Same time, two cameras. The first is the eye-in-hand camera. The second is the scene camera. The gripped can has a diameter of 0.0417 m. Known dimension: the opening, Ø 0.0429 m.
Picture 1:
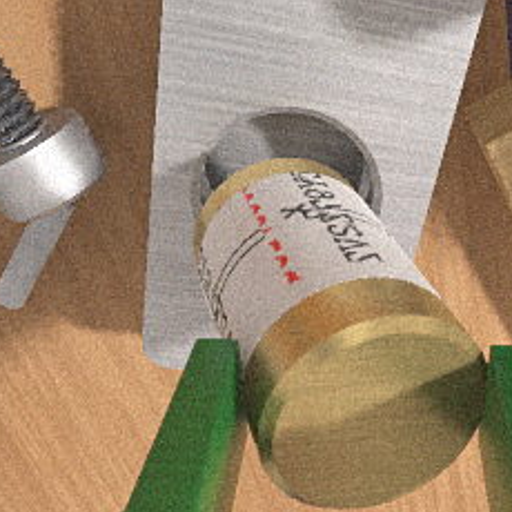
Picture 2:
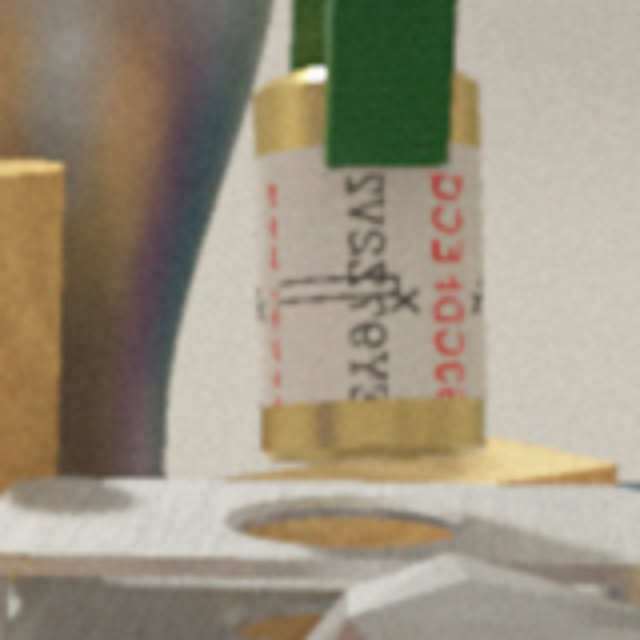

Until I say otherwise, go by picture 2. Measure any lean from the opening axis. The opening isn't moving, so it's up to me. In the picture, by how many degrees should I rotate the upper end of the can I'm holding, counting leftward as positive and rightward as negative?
-2°
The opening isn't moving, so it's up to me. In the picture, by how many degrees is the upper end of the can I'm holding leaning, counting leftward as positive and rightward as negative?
2°
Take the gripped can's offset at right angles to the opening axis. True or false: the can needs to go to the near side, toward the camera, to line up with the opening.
False
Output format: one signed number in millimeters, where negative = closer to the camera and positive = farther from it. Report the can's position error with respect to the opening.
-1.8
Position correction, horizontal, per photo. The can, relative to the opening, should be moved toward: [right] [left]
Left
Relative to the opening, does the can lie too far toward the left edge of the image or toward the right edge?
It lies too far toward the right edge.
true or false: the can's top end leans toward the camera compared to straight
false
